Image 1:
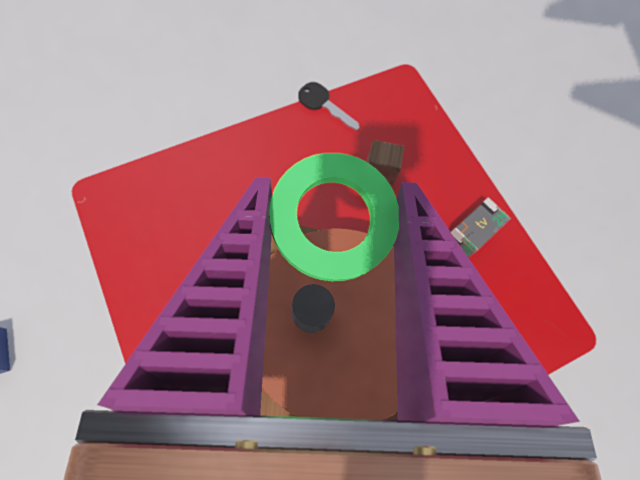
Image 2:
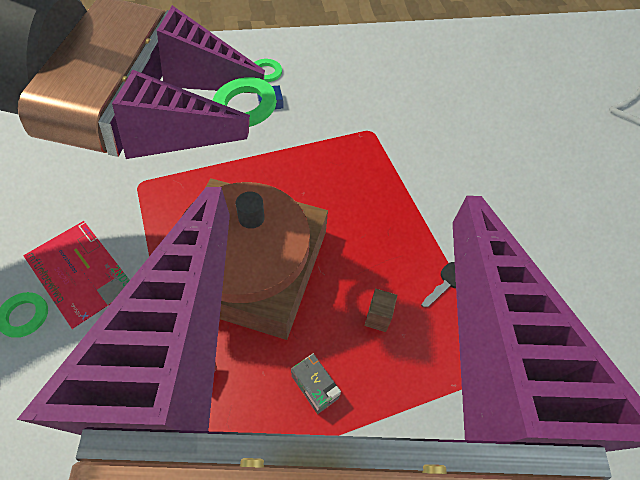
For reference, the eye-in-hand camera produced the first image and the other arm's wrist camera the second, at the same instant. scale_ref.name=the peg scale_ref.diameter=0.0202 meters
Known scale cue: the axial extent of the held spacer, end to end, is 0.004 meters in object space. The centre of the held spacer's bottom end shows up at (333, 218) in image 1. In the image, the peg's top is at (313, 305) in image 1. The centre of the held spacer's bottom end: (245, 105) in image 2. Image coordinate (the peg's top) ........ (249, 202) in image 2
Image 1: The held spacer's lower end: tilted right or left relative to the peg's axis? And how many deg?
left, 2 degrees
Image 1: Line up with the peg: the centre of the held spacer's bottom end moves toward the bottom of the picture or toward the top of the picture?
down
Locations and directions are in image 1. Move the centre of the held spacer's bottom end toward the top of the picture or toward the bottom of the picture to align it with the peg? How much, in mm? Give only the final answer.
down, 5.7 mm
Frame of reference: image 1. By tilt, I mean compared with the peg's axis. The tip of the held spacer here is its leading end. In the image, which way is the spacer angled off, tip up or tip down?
Tip up
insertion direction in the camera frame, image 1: [-0.05, 0.37, 0.93]
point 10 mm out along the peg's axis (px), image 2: (248, 193)
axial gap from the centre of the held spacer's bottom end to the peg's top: 92.4 mm
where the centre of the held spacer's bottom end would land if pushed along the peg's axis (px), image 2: (256, 203)
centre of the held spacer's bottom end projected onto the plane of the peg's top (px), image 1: (314, 293)
